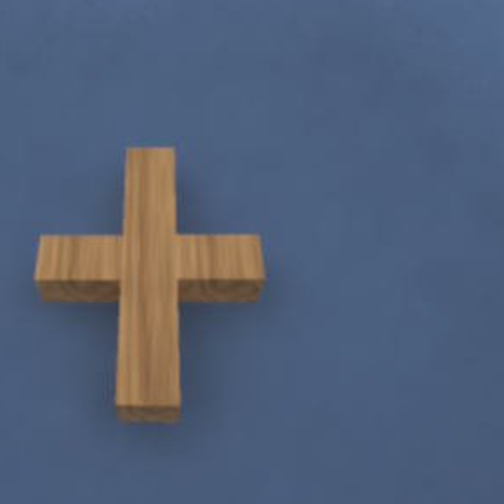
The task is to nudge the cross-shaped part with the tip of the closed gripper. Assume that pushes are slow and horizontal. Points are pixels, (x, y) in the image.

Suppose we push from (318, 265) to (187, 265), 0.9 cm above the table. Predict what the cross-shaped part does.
It slides along with almost no turn.
